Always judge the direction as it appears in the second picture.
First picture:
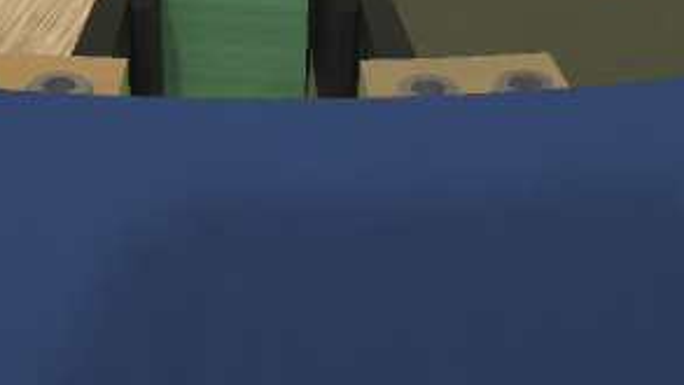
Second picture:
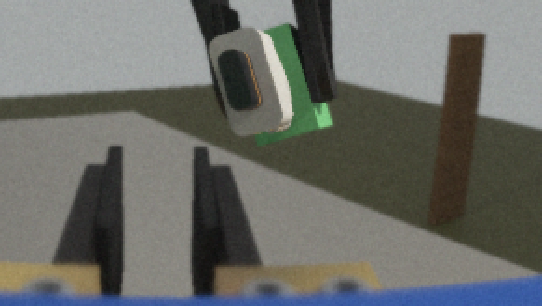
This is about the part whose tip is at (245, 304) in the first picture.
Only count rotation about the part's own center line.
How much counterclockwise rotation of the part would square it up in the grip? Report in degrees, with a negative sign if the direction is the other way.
-6
